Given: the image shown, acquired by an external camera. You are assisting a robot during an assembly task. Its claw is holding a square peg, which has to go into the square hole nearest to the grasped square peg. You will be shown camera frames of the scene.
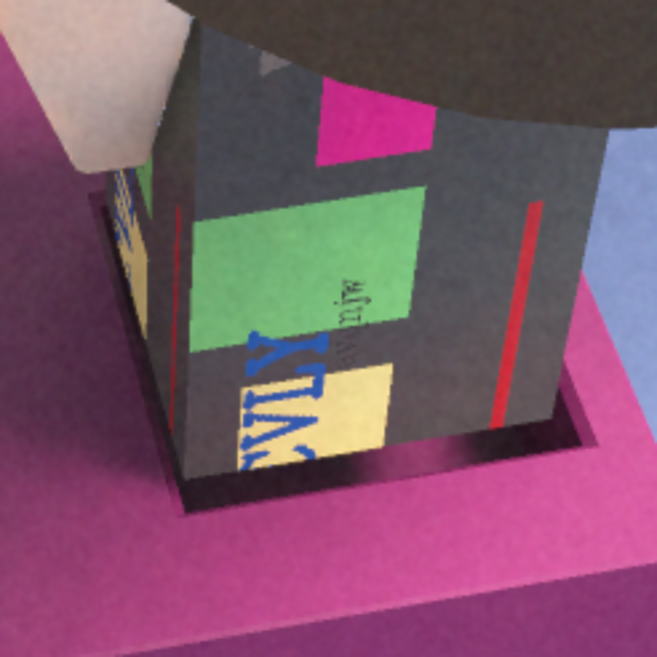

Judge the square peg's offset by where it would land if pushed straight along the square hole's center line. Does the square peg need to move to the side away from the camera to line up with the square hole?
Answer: Yes
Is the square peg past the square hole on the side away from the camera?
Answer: No
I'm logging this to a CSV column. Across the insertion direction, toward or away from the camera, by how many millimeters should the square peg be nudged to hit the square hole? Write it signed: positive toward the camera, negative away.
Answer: -0.7
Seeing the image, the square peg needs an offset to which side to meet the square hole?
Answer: The right
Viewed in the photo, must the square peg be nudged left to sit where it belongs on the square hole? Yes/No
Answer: No
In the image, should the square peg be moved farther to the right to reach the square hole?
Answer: Yes
